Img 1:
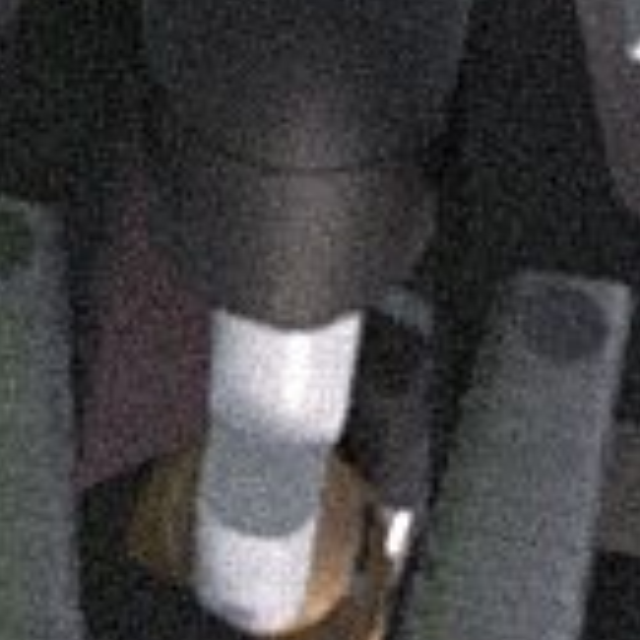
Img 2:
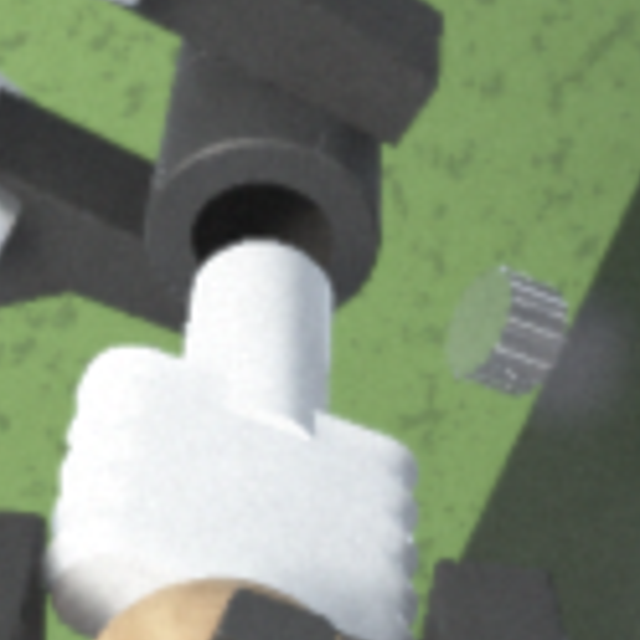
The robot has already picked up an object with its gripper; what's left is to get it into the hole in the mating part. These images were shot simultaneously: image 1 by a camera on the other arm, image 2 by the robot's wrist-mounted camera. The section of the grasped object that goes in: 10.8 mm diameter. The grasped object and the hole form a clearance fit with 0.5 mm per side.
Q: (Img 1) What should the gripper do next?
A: Move the object 1.1 mm to the left. Then slide it straight in.
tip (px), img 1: (292, 268)
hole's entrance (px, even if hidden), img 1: (283, 201)
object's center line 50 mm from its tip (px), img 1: (259, 556)
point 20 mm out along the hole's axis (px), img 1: (268, 345)
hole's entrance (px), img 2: (261, 240)
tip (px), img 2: (263, 295)
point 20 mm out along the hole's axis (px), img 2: (244, 396)
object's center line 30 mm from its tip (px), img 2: (235, 569)
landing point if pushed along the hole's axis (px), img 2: (270, 231)
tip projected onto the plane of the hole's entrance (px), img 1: (300, 201)

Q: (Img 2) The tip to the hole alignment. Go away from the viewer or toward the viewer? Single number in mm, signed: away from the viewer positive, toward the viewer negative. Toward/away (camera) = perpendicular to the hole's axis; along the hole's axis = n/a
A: 1.0

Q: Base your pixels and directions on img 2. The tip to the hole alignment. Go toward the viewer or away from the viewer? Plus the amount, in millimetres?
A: away, 1.0 mm

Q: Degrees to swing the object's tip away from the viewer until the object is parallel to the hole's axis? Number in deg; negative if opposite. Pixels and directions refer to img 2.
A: 0
